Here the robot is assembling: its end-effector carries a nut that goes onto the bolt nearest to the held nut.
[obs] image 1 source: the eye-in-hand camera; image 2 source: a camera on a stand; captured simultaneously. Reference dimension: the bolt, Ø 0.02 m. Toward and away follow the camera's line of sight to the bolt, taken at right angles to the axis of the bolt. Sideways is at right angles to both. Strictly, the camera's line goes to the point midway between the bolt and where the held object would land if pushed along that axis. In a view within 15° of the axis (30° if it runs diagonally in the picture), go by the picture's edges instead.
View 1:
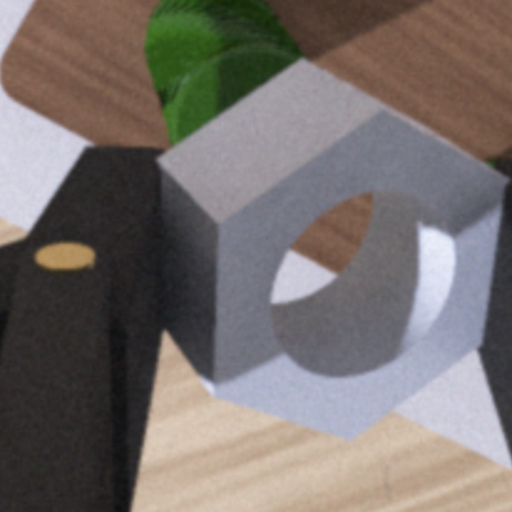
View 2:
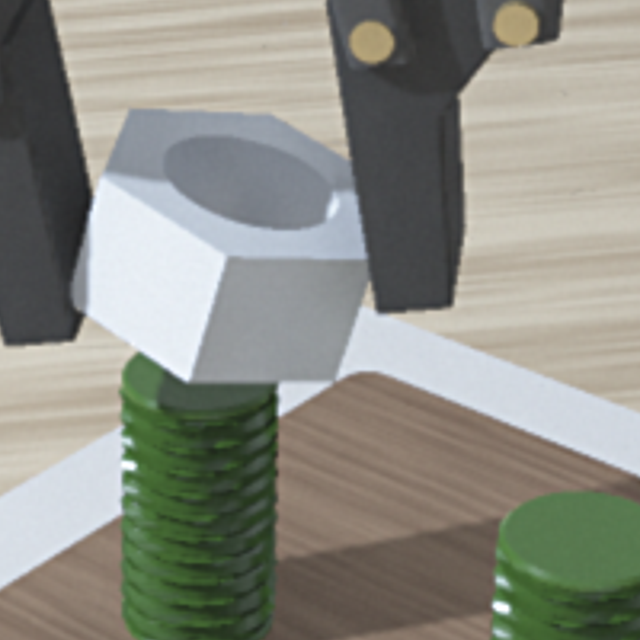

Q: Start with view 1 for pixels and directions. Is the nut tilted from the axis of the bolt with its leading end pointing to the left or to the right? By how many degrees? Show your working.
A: Leading end at x=291, y=219
10 mm back along its center line: x=332, y=257
If it were straight, that would be at x=310, y=259
The difference has a component of 21.2 px to the right
At about 9.66 px/mm, that's 21.2 / 9.66 = 2.2 mm
Its back end leans asin(2.2 / 10) = 13° that way, so its leading end points to the left
Final answer: left, 13 degrees

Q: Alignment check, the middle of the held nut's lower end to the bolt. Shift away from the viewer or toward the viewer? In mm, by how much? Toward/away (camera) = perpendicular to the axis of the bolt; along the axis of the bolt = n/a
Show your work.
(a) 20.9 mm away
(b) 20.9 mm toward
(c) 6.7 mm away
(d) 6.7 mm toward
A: View 1: leading end at x=291, y=219, bolt at x=253, y=127
View 2: leading end at x=212, y=305, bolt at x=199, y=371
Let g be the gap along the axis, d the offset away from view 1's camera, and s the offset to the right in view 1
s ≈ -0.7 mm
In view 1 it looks 11.0 mm out along the axis: 0.38 g + 0.93 d + 0.01 s = 11.0
In view 2 it looks 7.8 mm out along the axis: 0.87 g - 0.47 d + 0.15 s = 7.8
Solving: g = 12.7 mm, d = 6.7 mm
Final answer: d

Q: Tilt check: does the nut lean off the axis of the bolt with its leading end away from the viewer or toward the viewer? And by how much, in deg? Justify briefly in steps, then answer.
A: Leading end at x=291, y=219
10 mm back along its center line: x=332, y=257
If it were straight, that would be at x=310, y=259
The difference has a component of 9.6 px away from the viewer
At about 8.4 px/mm, that's 9.6 / 8.4 = 1.1 mm
Its back end leans asin(1.1 / 10) = 6° that way, so its leading end points toward the viewer
Final answer: toward, 6 degrees

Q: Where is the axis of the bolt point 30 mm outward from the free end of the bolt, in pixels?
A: x=305, y=234

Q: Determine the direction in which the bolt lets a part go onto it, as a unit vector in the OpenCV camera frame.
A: [-0.17, -0.45, 0.87]

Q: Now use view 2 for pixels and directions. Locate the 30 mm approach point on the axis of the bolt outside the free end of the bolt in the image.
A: x=201, y=148

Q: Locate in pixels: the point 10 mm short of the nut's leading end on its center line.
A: x=234, y=233

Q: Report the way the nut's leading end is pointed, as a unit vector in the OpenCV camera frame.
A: [-0.21, 0.82, 0.54]

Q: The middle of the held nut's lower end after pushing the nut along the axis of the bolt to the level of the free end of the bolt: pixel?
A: x=211, y=399

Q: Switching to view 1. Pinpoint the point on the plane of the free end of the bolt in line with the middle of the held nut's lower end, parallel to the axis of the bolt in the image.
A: x=270, y=176
